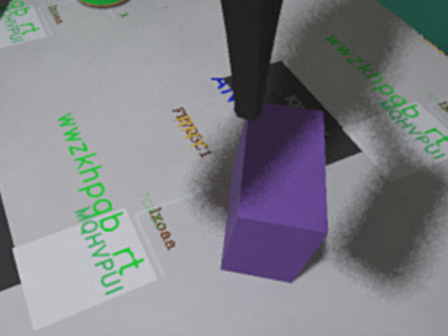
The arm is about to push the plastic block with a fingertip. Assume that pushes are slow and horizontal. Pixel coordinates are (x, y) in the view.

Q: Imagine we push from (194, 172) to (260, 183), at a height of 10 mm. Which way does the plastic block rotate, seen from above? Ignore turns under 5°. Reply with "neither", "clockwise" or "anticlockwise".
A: clockwise
